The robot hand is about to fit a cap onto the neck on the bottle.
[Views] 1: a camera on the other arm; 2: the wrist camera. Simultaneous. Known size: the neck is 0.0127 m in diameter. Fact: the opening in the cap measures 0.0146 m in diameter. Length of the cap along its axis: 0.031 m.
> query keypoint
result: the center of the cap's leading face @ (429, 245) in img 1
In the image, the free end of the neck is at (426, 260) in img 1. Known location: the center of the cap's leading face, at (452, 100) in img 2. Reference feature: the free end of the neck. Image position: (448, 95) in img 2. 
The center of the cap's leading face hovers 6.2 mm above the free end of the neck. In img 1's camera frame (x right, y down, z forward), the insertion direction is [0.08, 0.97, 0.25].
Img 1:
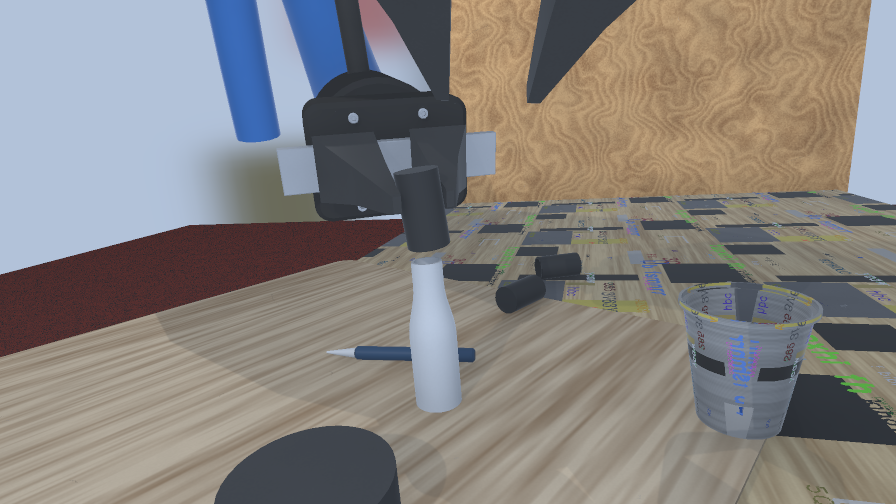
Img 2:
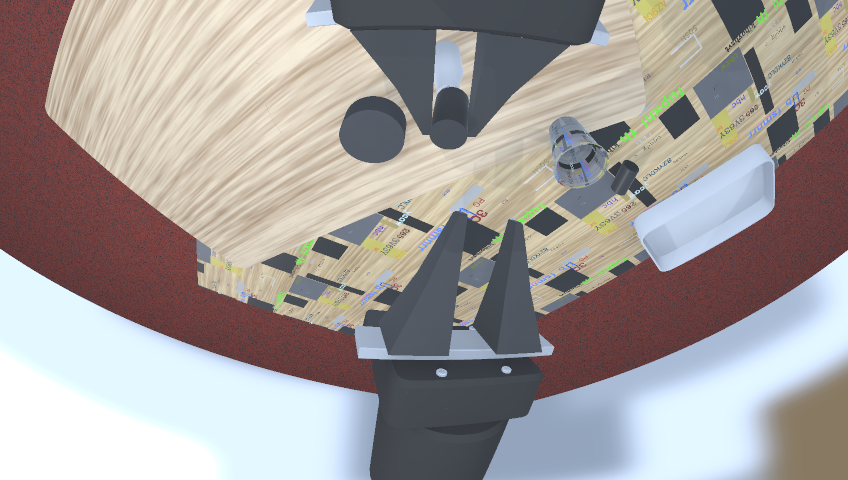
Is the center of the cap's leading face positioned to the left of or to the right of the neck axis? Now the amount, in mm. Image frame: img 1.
Right, 1.7 mm

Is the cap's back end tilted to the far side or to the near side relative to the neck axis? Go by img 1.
Near side

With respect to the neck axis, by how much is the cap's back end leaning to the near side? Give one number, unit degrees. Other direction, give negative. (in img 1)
3

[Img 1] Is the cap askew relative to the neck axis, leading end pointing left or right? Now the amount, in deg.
Right, 5°

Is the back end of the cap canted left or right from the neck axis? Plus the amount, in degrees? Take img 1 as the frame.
Left, 5°

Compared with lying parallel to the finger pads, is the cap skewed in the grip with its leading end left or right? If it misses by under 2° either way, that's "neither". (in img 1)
Right
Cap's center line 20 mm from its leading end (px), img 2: (449, 122)
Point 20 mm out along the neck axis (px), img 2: (449, 114)
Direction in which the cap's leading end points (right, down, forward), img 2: [0.12, -0.81, 0.57]
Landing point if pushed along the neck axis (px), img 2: (451, 95)
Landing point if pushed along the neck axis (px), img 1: (430, 260)

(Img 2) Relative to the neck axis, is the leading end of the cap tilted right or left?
Right

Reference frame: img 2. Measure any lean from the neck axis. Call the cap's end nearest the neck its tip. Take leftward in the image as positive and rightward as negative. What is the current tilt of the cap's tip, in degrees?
-6°
